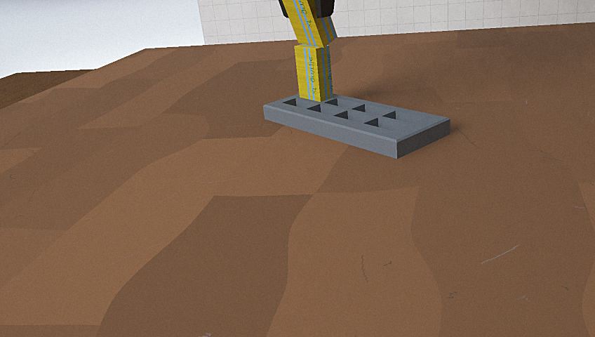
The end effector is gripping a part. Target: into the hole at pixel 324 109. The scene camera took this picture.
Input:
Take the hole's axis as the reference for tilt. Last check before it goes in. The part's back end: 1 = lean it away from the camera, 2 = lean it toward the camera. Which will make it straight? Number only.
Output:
1

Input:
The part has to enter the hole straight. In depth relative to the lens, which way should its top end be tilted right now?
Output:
Away from the lens

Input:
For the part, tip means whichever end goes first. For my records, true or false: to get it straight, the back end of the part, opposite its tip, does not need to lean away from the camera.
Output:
False

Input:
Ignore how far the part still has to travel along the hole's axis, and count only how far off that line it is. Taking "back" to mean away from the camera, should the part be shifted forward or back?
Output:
back

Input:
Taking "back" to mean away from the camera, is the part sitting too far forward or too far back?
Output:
too far forward

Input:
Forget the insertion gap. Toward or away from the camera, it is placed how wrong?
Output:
Too much toward the camera

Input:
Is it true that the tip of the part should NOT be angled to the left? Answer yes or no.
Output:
no

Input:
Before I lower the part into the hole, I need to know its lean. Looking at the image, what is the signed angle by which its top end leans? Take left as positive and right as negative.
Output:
13°

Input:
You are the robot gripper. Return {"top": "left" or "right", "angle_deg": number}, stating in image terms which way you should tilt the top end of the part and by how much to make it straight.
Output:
{"top": "right", "angle_deg": 13}
